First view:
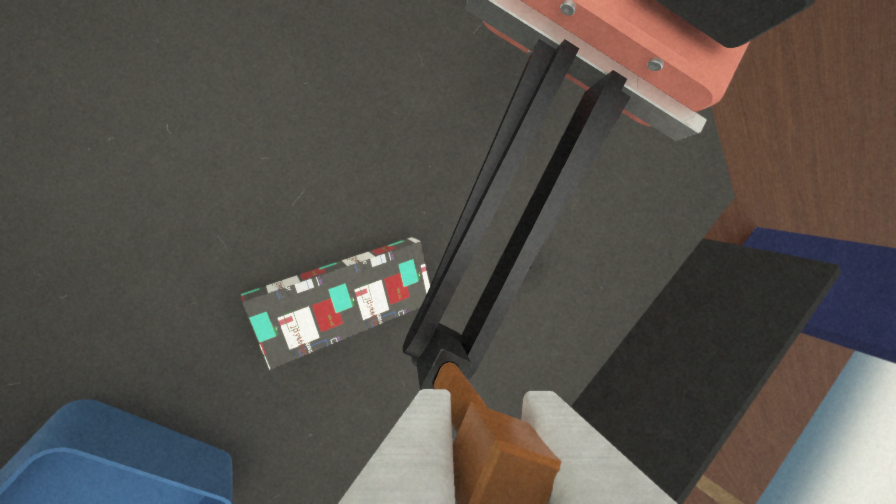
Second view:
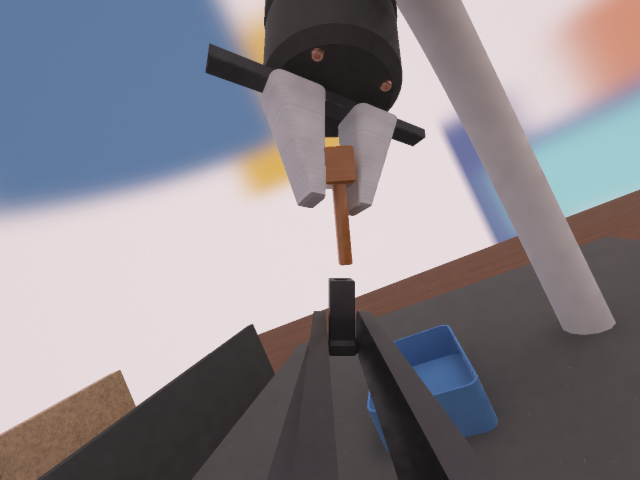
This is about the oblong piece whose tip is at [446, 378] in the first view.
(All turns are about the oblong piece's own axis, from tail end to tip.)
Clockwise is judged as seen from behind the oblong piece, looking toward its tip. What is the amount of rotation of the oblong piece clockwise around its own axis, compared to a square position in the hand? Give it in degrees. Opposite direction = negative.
23

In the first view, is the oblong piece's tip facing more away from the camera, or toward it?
away

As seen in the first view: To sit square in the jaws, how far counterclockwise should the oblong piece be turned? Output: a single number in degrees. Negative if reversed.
23

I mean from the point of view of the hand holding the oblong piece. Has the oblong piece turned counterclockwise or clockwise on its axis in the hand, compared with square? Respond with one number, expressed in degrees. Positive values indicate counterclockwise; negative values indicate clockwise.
-23
